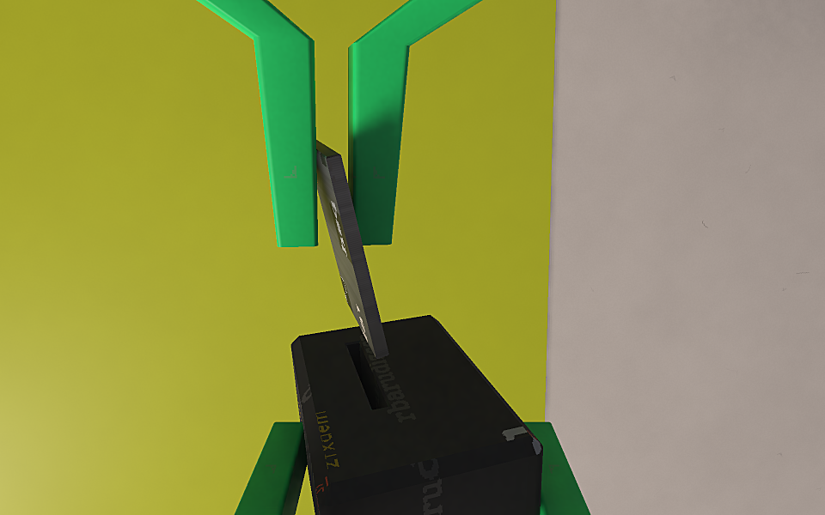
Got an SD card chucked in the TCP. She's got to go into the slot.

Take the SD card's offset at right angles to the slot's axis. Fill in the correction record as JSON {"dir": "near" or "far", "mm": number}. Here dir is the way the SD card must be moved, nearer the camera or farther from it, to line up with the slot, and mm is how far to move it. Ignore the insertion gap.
{"dir": "far", "mm": 3}

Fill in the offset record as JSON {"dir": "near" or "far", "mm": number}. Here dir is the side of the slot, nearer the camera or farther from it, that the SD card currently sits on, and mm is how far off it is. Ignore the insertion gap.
{"dir": "near", "mm": 3}

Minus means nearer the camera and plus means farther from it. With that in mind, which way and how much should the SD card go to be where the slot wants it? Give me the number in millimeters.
+3 mm

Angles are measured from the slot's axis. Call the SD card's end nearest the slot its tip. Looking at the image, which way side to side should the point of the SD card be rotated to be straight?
Left

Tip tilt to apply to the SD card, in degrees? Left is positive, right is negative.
+9.1°

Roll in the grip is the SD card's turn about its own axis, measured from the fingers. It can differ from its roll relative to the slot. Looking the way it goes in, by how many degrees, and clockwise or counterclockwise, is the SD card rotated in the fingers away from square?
It's rotated 5.7° counterclockwise away from square.

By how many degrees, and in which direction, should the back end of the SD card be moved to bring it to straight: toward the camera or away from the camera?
2.0°, away from the camera

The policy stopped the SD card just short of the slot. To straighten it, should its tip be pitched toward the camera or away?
Its tip should be pitched toward the camera.

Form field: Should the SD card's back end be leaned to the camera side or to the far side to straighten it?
The back end should be leaned 2.0° to the far side.

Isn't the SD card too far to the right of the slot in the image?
Yes

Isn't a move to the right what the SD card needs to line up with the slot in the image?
No
